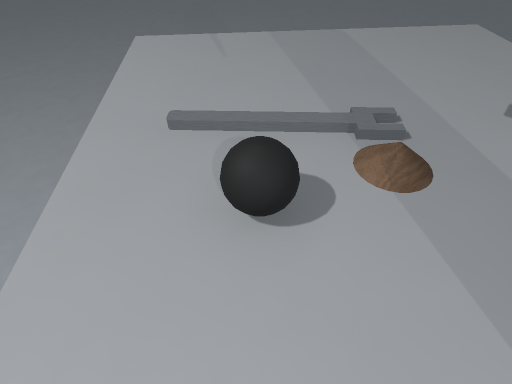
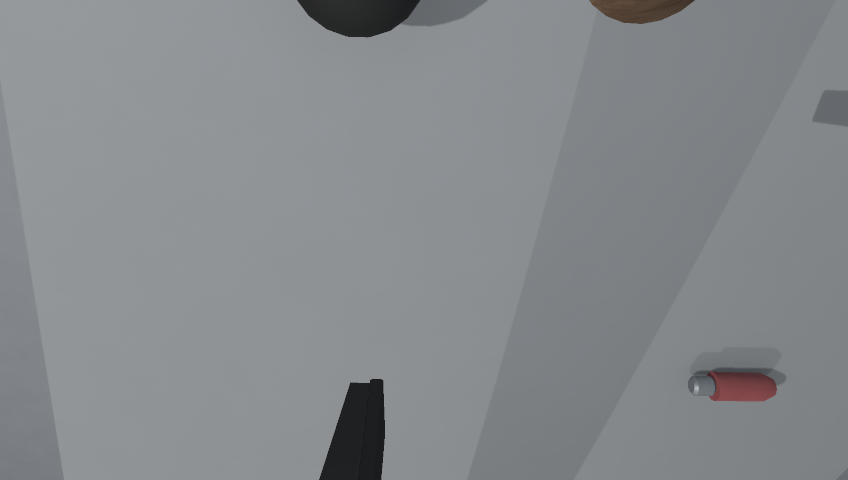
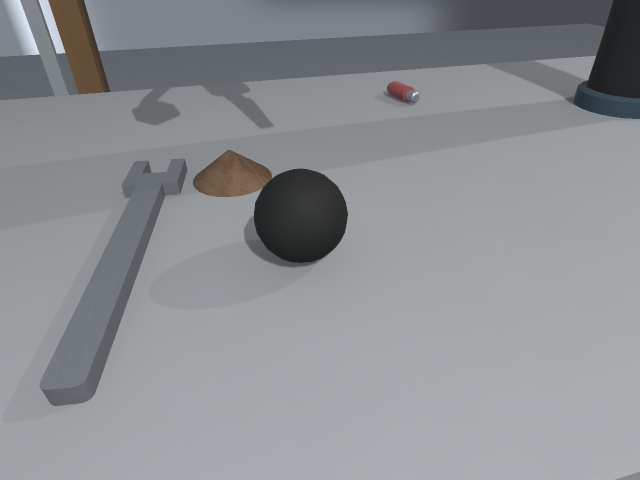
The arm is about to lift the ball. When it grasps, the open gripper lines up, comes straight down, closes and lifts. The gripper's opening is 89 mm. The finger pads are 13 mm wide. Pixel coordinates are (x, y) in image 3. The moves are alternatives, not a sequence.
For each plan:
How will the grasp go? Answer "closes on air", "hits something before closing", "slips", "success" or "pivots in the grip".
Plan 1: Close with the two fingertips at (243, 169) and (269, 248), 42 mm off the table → slips
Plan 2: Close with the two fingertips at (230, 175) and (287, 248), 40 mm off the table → slips
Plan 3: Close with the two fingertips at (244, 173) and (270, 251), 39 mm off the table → slips
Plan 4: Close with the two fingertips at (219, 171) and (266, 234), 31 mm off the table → hits something before closing
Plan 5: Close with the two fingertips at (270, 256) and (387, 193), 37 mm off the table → slips
